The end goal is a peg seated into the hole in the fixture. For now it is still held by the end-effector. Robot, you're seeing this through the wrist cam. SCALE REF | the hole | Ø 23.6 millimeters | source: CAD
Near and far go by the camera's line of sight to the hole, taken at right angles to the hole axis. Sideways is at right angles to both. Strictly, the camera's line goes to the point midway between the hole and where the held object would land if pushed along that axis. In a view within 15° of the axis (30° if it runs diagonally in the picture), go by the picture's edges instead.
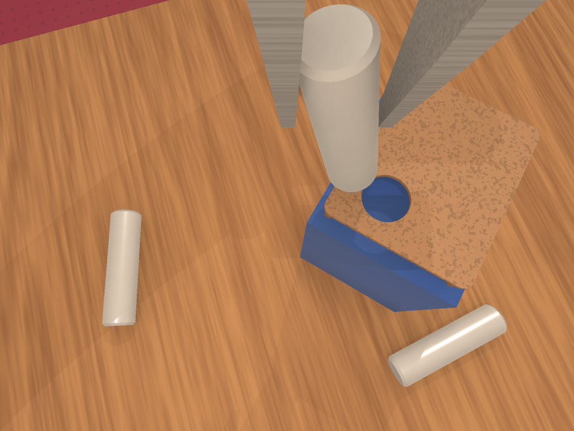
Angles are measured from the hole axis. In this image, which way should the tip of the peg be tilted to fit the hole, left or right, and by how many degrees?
Left, 11 degrees
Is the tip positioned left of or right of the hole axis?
left
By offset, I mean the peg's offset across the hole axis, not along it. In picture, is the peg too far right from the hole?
No
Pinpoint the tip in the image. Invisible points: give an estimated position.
(352, 170)
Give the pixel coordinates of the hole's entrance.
(386, 198)
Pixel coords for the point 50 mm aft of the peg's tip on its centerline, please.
(344, 113)
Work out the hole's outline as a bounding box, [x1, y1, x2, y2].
[361, 175, 411, 222]
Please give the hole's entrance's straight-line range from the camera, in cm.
18.6 cm
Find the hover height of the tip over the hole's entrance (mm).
9.5 mm
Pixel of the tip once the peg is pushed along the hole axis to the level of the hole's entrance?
(348, 177)
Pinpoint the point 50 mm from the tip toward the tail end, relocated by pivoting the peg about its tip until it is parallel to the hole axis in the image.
(377, 112)
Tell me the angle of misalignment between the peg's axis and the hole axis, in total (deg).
12°
